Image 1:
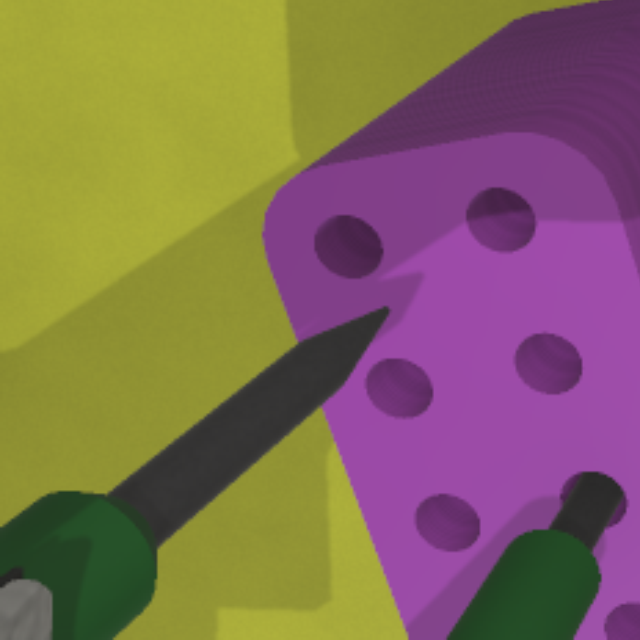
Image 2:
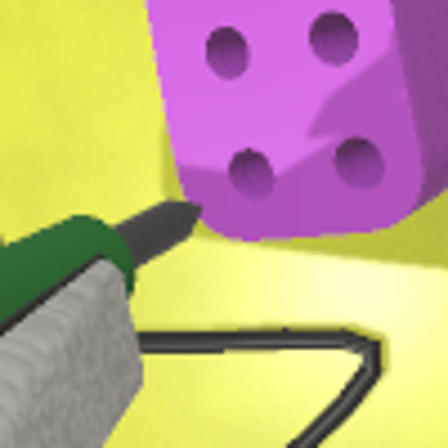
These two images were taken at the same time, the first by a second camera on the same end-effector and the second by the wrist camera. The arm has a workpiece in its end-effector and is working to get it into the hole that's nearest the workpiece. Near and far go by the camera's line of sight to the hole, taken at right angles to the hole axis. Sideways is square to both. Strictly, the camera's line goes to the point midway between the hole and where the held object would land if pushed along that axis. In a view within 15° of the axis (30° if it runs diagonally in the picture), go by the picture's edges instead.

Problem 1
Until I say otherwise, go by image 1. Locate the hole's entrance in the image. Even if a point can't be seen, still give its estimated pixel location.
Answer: (501, 220)

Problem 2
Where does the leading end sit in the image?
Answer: (386, 310)

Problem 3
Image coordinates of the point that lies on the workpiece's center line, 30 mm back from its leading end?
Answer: (105, 543)

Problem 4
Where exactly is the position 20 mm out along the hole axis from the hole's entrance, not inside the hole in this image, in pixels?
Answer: (395, 326)

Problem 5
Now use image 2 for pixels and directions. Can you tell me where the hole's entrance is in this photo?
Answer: (251, 174)

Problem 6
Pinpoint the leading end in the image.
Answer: (200, 206)

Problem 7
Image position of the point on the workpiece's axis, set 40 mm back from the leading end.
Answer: (55, 283)

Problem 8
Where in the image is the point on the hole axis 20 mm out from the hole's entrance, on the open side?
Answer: (186, 200)

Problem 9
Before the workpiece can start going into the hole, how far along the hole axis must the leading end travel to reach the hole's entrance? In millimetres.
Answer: 18.9 mm

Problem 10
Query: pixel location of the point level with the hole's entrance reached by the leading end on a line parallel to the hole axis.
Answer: (260, 182)

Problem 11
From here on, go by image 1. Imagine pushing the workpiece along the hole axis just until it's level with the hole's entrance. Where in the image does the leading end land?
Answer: (487, 212)

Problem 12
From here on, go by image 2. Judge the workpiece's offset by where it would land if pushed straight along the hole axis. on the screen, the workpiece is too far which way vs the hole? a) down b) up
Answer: a

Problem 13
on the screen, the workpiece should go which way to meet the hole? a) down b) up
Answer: b

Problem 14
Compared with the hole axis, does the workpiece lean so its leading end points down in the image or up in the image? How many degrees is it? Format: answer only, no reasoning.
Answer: Up, 3°

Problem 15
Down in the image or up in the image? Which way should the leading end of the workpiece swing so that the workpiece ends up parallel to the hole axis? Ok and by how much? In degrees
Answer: Down, 3°

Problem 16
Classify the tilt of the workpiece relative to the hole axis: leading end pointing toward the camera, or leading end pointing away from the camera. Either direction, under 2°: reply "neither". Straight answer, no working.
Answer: Away

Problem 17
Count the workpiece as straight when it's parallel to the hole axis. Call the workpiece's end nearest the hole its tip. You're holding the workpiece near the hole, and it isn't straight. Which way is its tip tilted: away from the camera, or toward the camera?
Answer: away

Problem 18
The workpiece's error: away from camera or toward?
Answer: Toward the camera.

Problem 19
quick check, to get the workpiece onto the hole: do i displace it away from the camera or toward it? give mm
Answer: away from the camera, 1.0 mm
